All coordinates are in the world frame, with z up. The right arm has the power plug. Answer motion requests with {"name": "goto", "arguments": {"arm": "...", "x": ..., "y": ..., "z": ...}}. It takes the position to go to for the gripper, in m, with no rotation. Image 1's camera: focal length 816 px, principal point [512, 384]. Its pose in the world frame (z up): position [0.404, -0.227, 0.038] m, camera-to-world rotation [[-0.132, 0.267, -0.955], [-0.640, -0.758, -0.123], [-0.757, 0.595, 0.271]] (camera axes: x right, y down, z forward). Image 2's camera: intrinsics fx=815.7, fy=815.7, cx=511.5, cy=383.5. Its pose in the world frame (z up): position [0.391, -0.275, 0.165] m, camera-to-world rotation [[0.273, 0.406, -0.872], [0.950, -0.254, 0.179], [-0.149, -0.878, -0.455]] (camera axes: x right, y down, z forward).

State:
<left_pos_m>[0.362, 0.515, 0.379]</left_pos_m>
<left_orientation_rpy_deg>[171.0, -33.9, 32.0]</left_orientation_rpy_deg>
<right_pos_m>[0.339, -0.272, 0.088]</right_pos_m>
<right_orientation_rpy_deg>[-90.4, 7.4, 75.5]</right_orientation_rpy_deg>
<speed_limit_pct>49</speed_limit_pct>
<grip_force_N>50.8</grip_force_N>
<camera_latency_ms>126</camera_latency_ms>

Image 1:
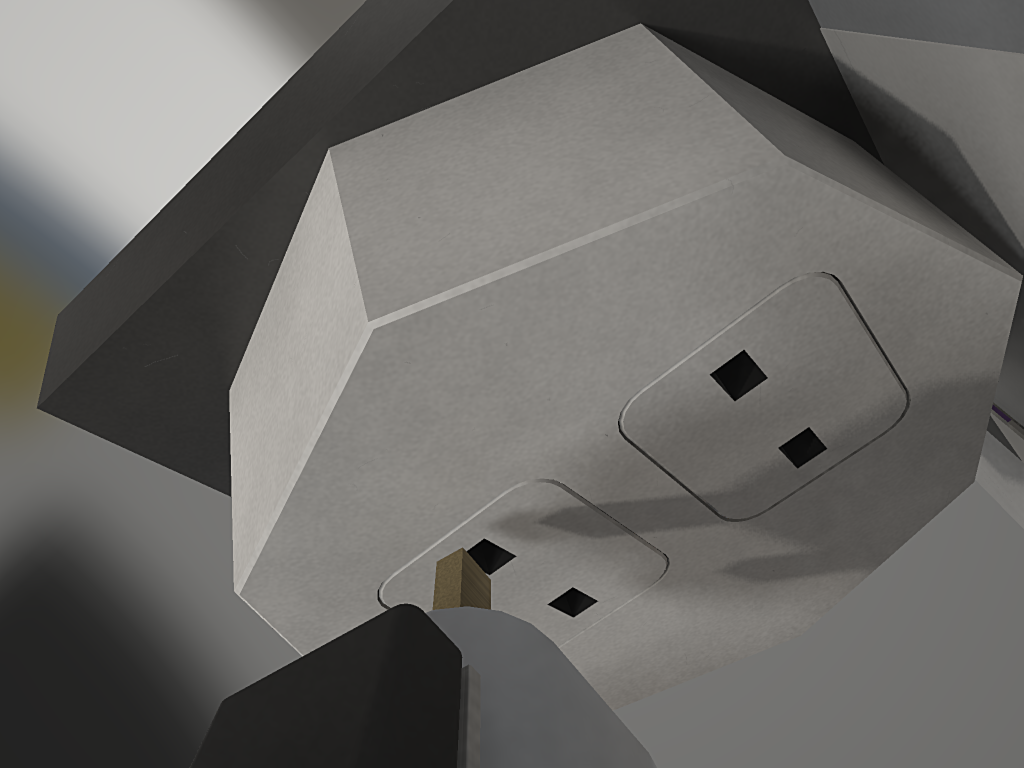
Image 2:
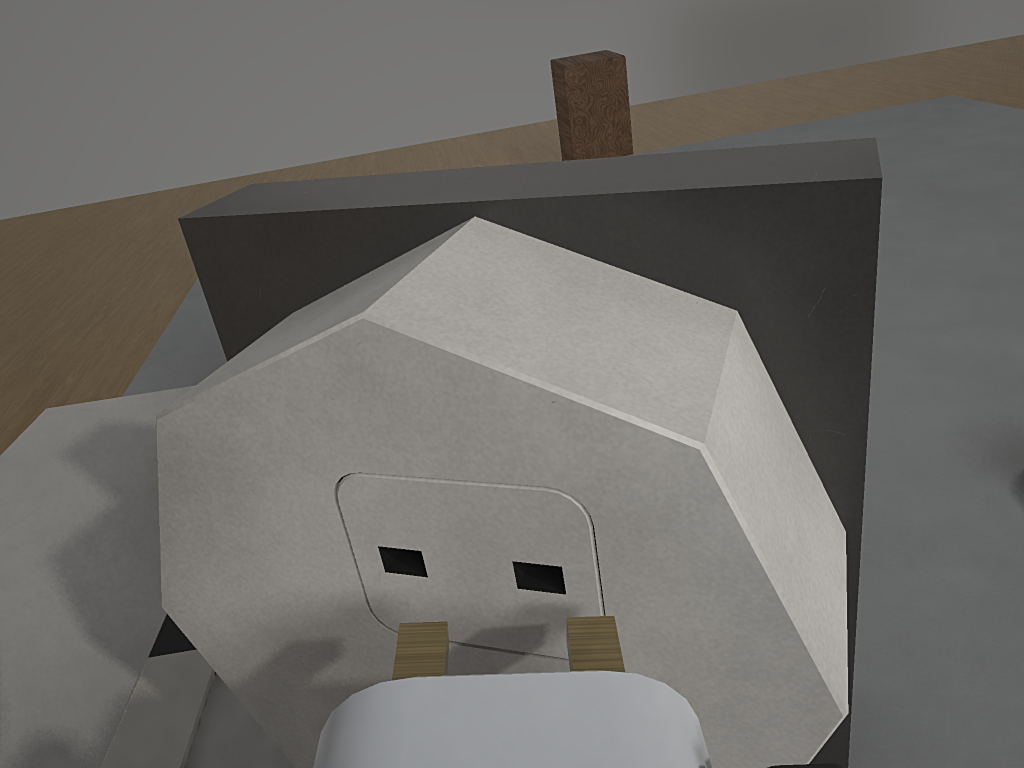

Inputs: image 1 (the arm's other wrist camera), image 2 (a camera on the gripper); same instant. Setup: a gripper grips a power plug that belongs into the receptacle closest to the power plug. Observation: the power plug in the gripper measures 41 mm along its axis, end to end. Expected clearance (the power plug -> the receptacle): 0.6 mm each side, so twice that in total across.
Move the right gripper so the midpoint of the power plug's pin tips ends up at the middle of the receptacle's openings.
{"name": "goto", "arguments": {"arm": "right", "x": 0.325, "y": -0.274, "z": 0.088}}
